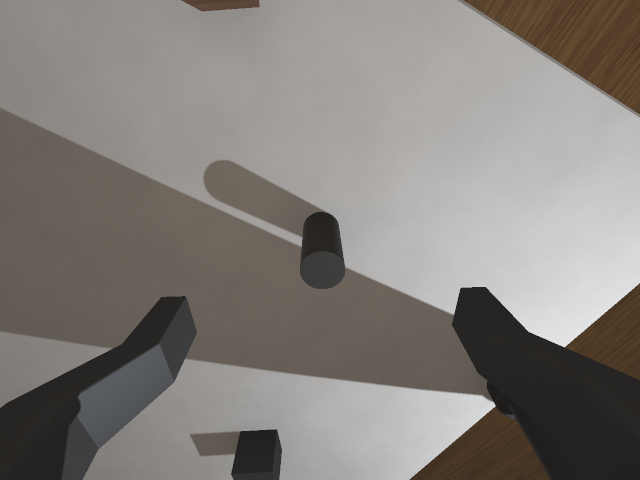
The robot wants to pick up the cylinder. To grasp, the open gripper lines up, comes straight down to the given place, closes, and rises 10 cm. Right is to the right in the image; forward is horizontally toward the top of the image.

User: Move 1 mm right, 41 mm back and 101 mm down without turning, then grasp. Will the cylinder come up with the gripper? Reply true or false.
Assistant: true
